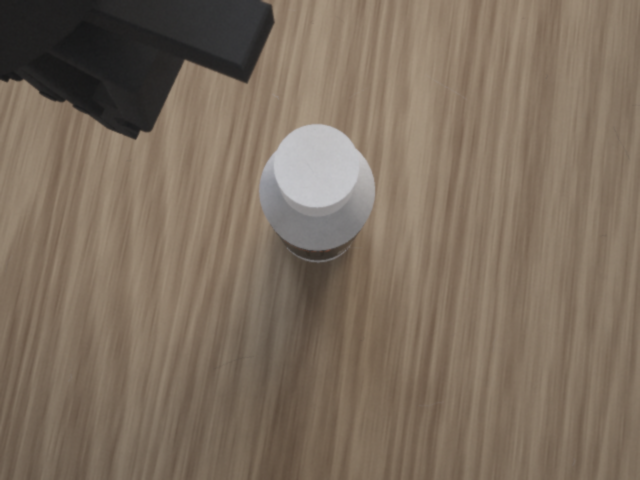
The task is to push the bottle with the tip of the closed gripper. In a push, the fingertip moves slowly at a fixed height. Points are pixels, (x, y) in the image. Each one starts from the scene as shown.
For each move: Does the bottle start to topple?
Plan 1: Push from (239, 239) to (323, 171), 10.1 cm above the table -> Yes.
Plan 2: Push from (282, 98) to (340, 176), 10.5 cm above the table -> Yes.
